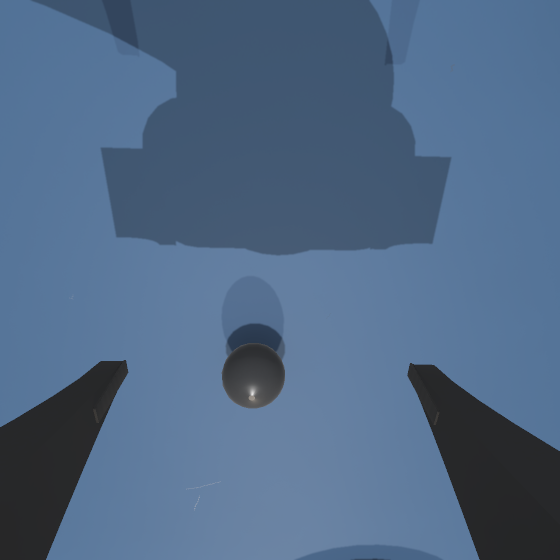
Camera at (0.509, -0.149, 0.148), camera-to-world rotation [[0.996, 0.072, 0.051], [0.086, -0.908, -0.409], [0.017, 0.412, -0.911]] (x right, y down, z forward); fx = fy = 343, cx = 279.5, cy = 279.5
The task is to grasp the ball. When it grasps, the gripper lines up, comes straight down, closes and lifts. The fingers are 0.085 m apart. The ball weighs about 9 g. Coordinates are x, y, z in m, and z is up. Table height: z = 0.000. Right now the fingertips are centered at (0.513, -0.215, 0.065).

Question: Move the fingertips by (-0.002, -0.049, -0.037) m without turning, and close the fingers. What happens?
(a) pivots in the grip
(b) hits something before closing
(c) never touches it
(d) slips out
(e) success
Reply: d
